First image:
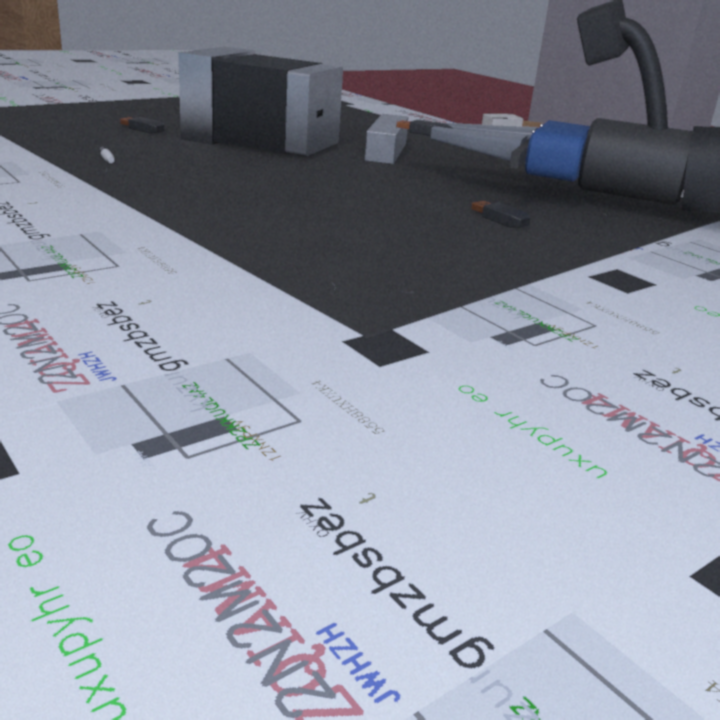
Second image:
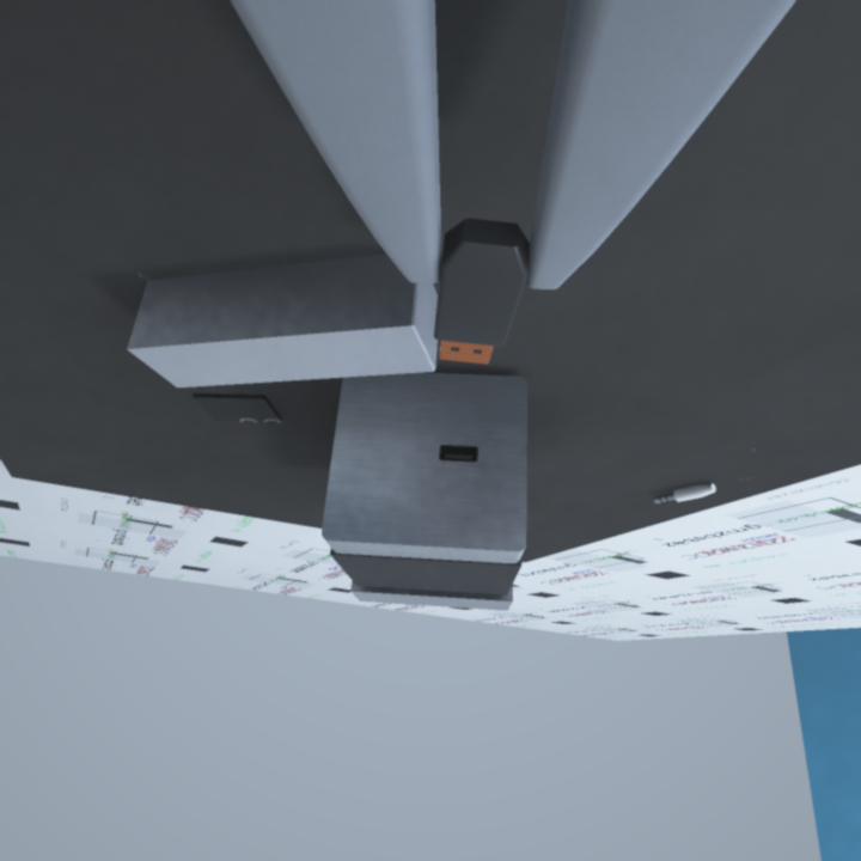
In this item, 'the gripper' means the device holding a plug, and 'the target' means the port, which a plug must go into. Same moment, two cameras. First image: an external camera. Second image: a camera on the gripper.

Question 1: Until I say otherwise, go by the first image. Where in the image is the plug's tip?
x=399, y=123
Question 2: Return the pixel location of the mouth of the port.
x=319, y=113
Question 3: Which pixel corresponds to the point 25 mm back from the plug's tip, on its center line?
x=427, y=128
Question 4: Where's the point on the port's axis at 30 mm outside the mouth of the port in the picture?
x=353, y=118
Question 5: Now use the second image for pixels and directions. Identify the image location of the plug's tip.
x=464, y=353
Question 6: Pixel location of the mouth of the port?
x=458, y=453
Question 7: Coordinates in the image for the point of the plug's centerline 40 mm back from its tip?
x=487, y=246
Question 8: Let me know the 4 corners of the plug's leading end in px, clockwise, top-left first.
x=440, y=343, x=489, y=348, x=488, y=364, x=439, y=359
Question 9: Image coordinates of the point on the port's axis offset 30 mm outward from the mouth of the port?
x=459, y=417
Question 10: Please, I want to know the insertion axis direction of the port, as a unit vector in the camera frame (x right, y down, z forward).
[0.04, 0.40, 0.92]
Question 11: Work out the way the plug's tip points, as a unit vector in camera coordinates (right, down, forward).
[-0.06, 0.37, 0.93]
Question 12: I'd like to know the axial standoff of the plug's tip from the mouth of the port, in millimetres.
70.5 mm
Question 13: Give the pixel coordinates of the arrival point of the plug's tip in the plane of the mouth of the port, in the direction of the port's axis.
x=461, y=458
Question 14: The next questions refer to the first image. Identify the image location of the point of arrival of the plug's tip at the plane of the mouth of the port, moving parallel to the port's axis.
x=319, y=111
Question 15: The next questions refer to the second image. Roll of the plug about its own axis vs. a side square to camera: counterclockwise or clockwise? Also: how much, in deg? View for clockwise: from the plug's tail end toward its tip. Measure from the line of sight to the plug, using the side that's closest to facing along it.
counterclockwise, 7.0°
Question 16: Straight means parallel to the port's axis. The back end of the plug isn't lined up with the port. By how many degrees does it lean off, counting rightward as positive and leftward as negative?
+5.4°
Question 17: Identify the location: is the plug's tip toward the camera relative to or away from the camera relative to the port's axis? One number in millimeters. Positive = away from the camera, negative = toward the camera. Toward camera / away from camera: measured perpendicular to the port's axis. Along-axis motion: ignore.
-1.6
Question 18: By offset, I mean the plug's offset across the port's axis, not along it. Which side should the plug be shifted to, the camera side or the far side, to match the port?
The far side, 1.6 mm.
